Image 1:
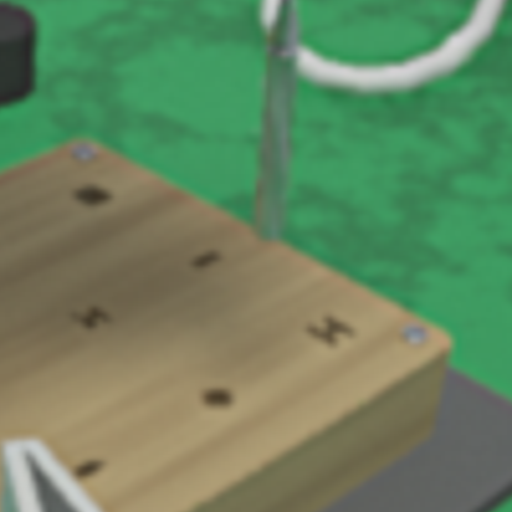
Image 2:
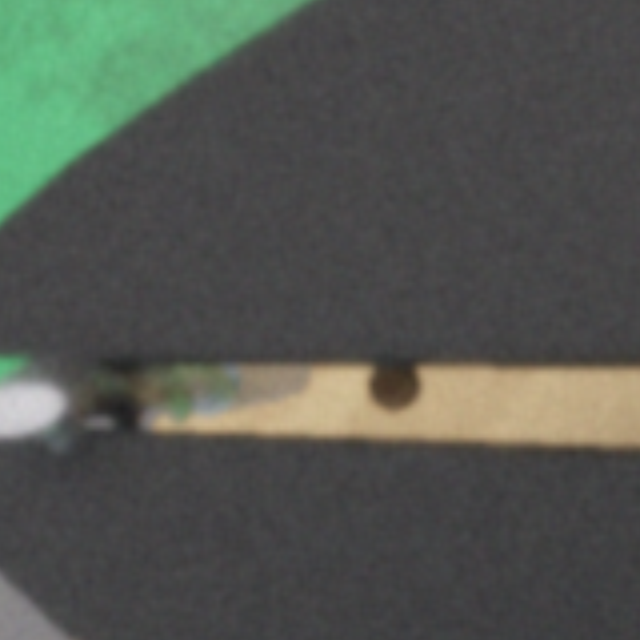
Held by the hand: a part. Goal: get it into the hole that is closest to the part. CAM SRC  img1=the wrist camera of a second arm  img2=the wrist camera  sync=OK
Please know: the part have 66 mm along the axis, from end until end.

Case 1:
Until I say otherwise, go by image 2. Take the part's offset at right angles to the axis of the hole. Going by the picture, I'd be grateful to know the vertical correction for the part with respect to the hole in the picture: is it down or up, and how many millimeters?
Down, 1 mm
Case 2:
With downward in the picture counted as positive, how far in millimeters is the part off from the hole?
-1 mm
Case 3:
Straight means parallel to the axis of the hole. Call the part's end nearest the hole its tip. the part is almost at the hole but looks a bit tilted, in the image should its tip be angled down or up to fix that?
its tip should be angled down.
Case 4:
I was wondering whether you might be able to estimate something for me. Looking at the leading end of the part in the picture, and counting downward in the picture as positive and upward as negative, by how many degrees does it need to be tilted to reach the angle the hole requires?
+3°
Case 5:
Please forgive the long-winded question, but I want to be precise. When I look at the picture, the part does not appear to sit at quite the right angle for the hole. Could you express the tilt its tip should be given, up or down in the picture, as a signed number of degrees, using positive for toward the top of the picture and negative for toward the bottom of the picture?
-3°
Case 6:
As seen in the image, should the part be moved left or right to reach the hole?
Right
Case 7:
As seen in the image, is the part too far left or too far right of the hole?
Too far left
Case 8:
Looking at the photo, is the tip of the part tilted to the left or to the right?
To the left.
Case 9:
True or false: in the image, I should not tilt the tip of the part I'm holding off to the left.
True
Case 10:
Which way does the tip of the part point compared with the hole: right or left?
Left
